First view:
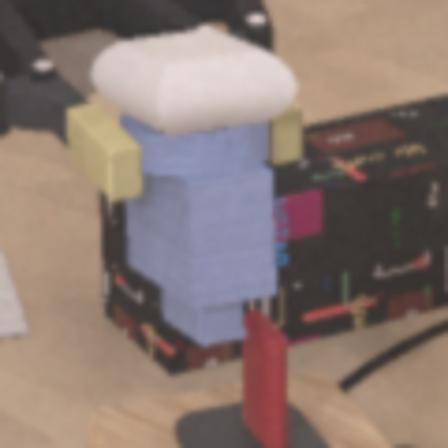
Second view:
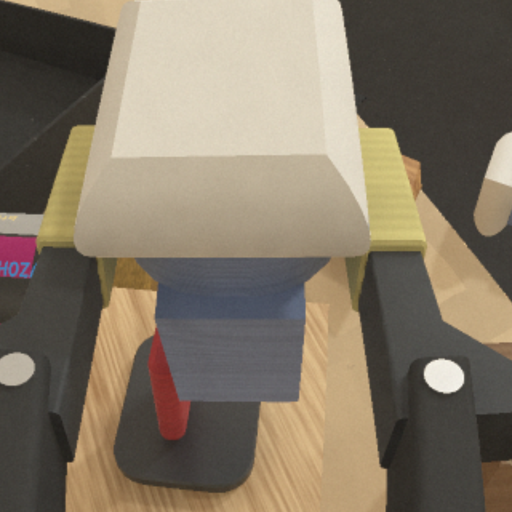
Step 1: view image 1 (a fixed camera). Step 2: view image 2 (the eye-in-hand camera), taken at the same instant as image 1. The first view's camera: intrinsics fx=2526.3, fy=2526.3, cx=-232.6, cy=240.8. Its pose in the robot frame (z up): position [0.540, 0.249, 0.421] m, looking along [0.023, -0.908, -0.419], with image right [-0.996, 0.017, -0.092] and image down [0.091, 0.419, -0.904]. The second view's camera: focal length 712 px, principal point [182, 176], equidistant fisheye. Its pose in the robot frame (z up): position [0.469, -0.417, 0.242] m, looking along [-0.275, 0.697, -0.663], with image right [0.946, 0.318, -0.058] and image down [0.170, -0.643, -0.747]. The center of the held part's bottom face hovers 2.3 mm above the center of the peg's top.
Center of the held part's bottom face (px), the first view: [203, 328]
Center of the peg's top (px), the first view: [264, 324]
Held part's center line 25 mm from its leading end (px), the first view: [198, 235]
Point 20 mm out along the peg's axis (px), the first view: [263, 254]
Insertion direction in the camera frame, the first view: [0.09, 0.90, 0.42]
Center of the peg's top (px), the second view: [167, 332]
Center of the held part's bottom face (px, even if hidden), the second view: [244, 330]
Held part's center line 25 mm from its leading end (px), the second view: [239, 268]
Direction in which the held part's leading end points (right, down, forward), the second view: [0.11, 0.64, 0.76]
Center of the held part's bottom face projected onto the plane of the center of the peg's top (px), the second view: [244, 336]
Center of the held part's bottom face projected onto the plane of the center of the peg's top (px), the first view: [203, 335]
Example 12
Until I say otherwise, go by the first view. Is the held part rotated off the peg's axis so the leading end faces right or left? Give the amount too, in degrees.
Right, 1 degree
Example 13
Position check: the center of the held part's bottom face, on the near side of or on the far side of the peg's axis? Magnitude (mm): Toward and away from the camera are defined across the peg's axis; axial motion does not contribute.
Near side, 6.2 mm
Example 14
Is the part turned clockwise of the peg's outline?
No.
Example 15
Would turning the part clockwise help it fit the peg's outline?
Yes.
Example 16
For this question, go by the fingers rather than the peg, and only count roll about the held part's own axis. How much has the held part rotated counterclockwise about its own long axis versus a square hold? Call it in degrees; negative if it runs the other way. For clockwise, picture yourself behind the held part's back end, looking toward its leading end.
-1
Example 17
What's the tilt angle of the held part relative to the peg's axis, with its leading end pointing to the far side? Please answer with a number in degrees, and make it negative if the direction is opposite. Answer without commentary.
-9
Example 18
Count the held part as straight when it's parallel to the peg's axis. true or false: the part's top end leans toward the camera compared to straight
false
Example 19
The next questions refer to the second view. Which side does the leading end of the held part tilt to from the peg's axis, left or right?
Right
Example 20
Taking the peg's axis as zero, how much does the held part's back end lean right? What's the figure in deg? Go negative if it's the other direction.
-3
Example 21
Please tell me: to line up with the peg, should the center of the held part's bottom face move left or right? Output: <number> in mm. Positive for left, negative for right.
+16.6
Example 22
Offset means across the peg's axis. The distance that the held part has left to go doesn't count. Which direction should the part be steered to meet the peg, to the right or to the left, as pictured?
It should be steered to the left.
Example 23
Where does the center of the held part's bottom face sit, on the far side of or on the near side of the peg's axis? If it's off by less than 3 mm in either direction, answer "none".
none
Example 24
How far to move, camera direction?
2.4 mm away from the camera.
